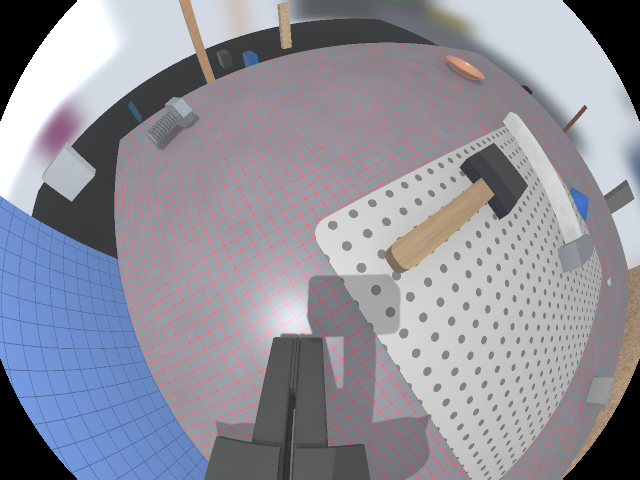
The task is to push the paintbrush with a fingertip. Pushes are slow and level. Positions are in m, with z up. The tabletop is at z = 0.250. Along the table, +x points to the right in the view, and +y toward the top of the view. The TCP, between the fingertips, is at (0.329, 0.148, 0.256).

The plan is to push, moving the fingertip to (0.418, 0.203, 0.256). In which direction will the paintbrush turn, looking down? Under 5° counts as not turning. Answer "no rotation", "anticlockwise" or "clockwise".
no rotation

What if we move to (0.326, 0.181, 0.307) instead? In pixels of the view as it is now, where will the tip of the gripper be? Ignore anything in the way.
(276, 270)

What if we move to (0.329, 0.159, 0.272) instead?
(295, 332)

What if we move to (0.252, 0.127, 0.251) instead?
(180, 364)

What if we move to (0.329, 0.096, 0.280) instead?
(296, 455)
